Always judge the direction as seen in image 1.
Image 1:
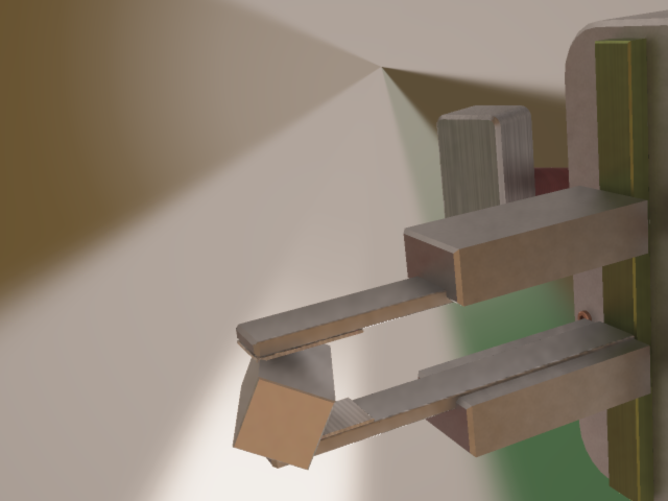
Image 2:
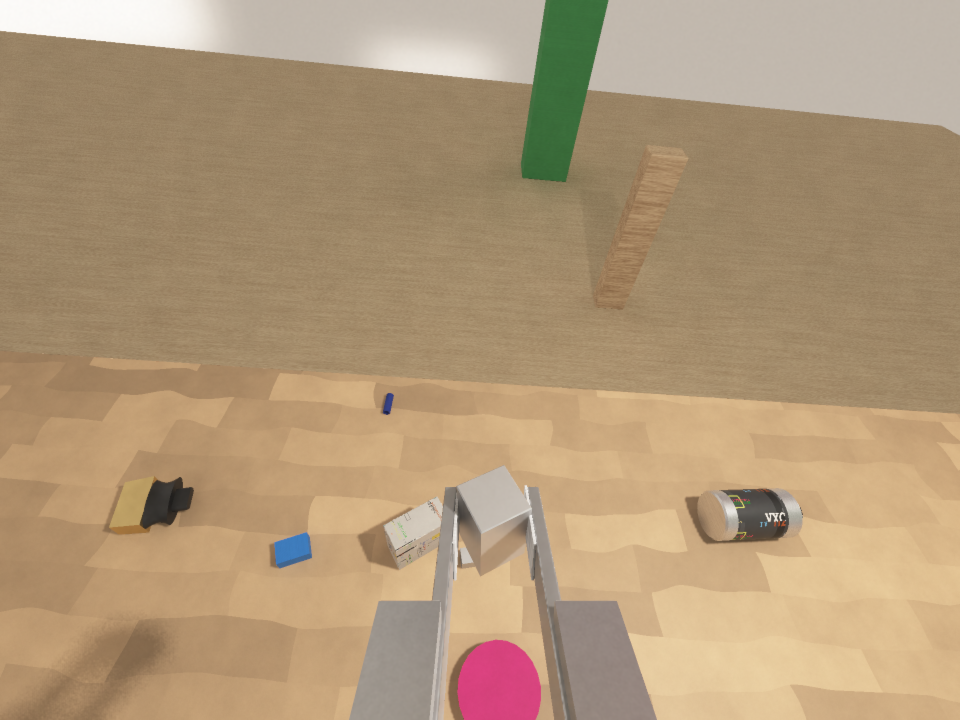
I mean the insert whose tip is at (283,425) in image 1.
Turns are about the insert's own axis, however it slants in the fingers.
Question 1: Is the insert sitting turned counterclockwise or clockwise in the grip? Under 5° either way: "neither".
Clockwise

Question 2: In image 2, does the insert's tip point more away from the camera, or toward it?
Away
